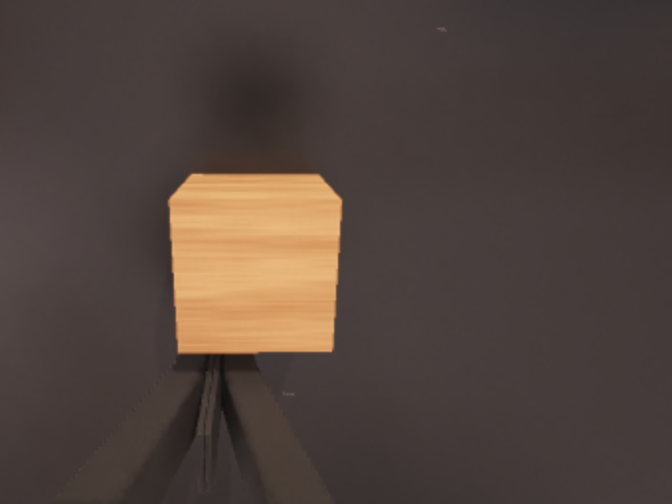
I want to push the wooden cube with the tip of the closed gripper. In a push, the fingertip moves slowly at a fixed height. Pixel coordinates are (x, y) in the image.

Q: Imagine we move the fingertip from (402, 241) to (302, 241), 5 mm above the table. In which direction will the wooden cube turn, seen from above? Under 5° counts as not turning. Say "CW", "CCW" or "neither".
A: neither
